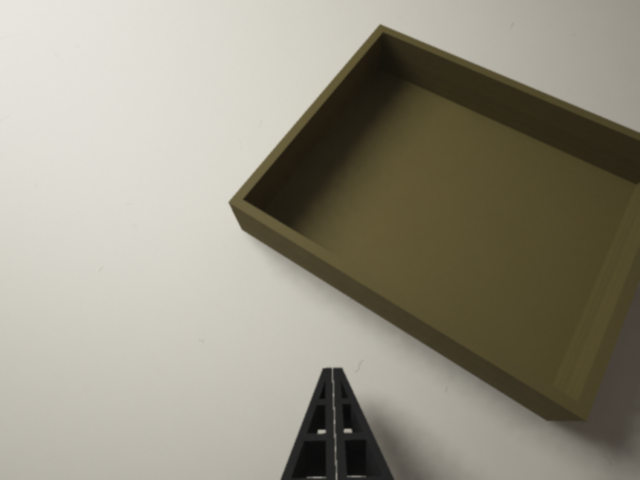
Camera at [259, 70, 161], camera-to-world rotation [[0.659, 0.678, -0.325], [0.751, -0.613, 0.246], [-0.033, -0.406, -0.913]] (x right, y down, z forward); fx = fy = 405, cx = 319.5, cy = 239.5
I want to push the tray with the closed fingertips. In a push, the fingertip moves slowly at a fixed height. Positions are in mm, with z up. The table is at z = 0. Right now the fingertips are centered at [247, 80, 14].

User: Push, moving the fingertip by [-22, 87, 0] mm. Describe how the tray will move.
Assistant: It slides along with almost no turn.
